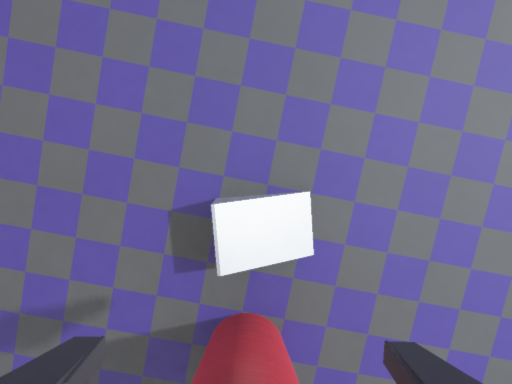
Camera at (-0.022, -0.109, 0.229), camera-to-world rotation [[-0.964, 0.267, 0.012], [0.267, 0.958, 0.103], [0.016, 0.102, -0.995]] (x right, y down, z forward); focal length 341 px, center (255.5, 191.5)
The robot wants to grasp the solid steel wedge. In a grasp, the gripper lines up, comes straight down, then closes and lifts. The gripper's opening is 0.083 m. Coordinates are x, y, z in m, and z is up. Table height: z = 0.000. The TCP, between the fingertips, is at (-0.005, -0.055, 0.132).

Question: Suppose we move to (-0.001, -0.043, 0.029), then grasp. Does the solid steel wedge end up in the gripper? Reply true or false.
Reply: false

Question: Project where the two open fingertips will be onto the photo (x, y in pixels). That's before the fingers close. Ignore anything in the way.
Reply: (177, 270) and (315, 273)

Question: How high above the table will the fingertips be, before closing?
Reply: 0.029 m
